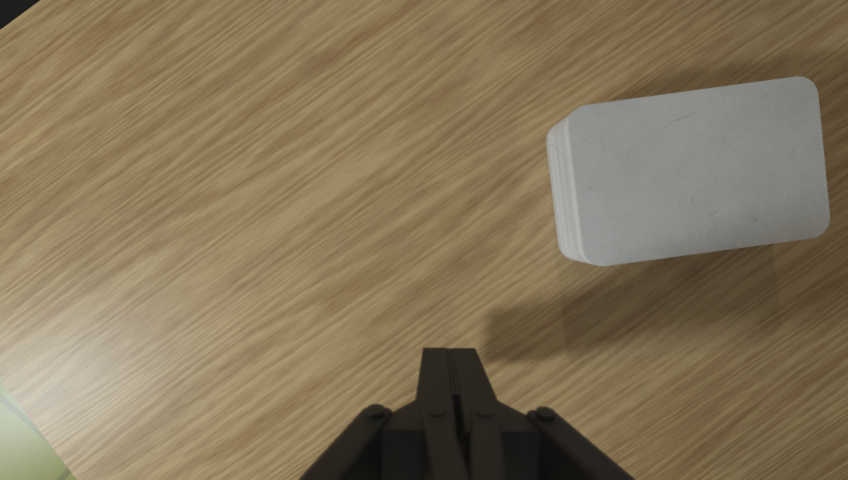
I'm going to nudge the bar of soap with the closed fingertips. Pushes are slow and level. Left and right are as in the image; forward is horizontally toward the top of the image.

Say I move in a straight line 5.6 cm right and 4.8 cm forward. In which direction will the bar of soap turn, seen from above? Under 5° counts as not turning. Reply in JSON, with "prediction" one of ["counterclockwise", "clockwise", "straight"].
{"prediction": "straight"}

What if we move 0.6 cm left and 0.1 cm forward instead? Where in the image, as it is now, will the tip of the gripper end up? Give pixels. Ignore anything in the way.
[432, 370]
